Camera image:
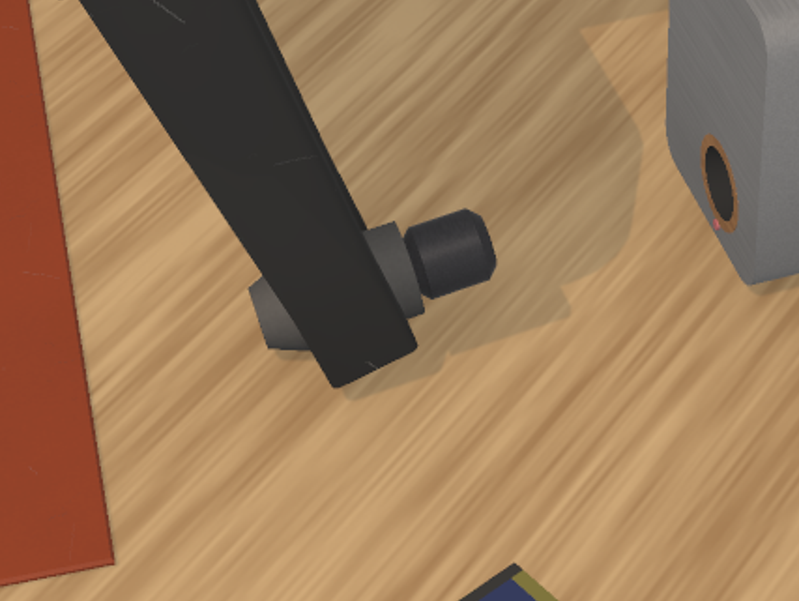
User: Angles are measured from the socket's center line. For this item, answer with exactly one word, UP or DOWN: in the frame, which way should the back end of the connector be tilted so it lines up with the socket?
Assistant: UP

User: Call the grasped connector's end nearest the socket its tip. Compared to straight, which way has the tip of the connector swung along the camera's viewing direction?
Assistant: Toward the camera
